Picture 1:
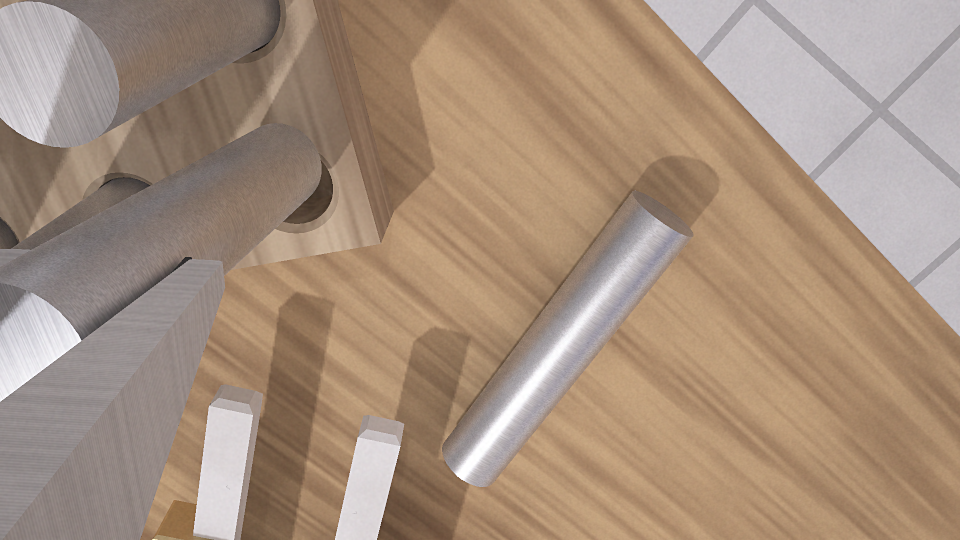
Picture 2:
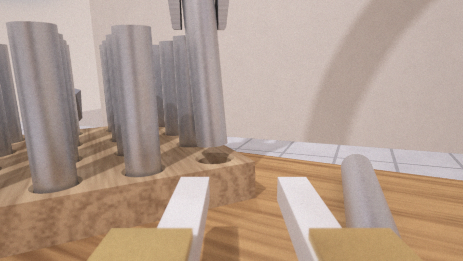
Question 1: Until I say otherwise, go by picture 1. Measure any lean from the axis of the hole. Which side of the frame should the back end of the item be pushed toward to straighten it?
Right
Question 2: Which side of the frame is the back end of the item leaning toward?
Left
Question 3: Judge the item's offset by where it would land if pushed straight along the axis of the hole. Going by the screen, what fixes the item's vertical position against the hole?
Bring it lower
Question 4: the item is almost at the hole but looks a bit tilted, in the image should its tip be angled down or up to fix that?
its tip should be angled up.
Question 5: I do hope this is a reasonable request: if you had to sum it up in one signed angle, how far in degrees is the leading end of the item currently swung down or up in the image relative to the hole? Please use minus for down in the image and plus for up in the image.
-4°
